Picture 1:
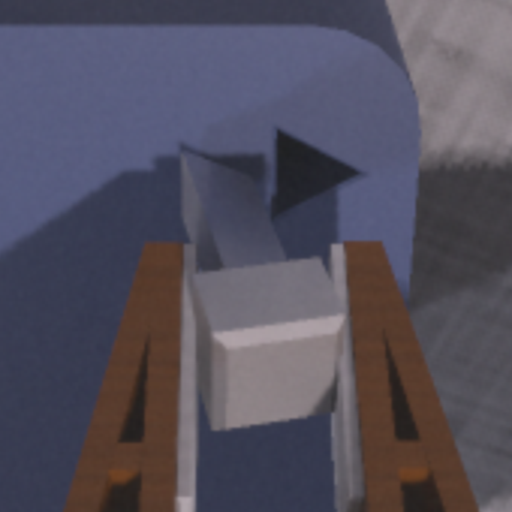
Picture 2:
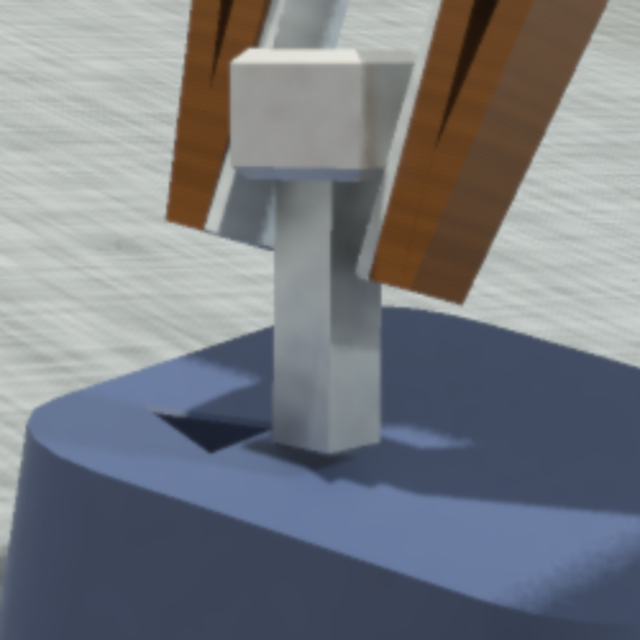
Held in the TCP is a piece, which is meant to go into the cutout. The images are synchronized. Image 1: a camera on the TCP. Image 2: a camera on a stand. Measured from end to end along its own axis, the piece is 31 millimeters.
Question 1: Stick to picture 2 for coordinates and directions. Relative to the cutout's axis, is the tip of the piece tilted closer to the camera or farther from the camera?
closer
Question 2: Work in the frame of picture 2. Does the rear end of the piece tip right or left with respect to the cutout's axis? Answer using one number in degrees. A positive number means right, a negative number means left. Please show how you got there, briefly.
Tip at (327, 450)
30 mm back along its center line: (330, 61)
If it were straight, that would be at (388, 72)
The difference has a component of 58.2 px left
At about 13.04 px/mm, that's 58.2 / 13.04 = 4.5 mm
Its rear end leans asin(4.5 / 30) = 9° that way, so its tip points right
So: -9
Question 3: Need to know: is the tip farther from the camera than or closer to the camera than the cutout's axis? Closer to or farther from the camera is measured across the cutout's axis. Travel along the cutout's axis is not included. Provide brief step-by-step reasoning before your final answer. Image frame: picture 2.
Picture 2: tip at (327, 450), cutout at (212, 427)
Picture 1: tip at (204, 179), cutout at (304, 175)
Let g be the gap along the axis, d the offset away from picture 2's camera, and s the offset to the right in picture 2
s ≈ 9.1 mm
In picture 2 it looks -0.5 mm out along the axis: 0.95 g + 0.3 d - 0.01 s = -0.5
In picture 1 it looks -0.7 mm out along the axis: 0.48 g + 0.82 d + 0.31 s = -0.7
Solving: g = 1.1 mm, d = -5.0 mm
So: closer
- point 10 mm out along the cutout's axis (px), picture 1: (310, 224)
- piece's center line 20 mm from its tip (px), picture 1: (250, 301)
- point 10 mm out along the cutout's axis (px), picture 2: (231, 304)
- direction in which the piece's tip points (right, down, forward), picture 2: [-0.01, 1.00, -0.04]
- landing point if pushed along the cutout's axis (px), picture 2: (325, 463)
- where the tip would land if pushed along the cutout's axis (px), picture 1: (204, 175)
